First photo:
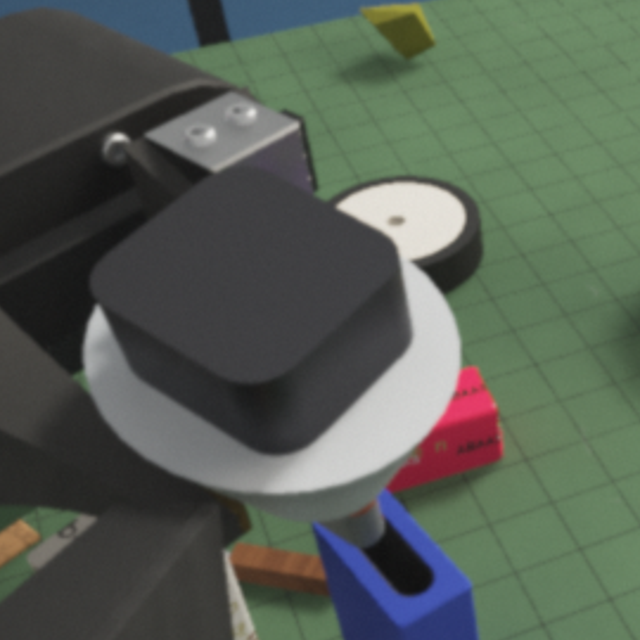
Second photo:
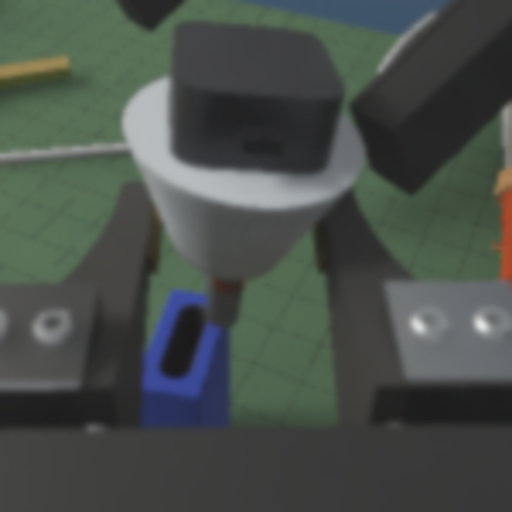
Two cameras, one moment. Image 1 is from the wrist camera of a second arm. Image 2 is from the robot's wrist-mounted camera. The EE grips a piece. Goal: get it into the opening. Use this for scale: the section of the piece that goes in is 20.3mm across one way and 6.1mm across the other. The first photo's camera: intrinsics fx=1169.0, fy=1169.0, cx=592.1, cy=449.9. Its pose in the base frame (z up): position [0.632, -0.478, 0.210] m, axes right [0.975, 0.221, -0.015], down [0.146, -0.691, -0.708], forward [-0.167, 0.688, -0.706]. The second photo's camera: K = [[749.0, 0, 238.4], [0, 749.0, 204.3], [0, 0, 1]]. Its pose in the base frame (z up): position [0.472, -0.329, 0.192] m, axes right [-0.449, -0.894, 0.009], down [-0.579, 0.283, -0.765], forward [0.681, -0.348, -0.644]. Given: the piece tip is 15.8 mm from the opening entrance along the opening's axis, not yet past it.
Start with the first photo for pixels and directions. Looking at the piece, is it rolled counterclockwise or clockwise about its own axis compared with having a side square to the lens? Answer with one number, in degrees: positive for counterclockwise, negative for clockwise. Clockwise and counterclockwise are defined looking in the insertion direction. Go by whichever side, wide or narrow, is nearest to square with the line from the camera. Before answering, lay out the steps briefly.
Across its tip, its midline runs from (315, 522) to (341, 495)
Square to the camera, that would run from (309, 515) to (347, 502)
So it's rolled about 33° counterclockwise
=> 33

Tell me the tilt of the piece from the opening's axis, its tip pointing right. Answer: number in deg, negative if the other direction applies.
2

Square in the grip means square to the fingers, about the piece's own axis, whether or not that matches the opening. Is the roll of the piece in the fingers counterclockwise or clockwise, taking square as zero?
Counterclockwise

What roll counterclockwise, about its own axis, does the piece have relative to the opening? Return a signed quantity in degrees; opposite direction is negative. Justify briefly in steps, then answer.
Across its tip, its midline runs from (315, 522) to (341, 495)
Matched to the opening, that would run from (311, 519) to (345, 498)
So it's rolled about 17° counterclockwise
=> 17

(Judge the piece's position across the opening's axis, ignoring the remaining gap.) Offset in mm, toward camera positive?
2.7 mm

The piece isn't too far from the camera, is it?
No, it isn't.

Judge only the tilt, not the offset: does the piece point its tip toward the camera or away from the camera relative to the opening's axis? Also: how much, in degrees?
Away, 9°

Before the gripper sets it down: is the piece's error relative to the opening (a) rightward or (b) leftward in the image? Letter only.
b

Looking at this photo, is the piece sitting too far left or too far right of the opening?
It's sitting too far left.
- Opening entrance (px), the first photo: (388, 552)
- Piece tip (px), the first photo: (328, 508)
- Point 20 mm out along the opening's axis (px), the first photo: (370, 465)
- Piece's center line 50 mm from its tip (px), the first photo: (248, 273)
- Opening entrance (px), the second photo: (184, 339)
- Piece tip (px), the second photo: (219, 295)
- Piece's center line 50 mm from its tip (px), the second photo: (254, 62)
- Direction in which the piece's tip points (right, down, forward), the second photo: [-0.13, 0.83, 0.54]
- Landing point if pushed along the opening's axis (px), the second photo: (220, 346)
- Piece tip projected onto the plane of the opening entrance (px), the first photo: (345, 575)
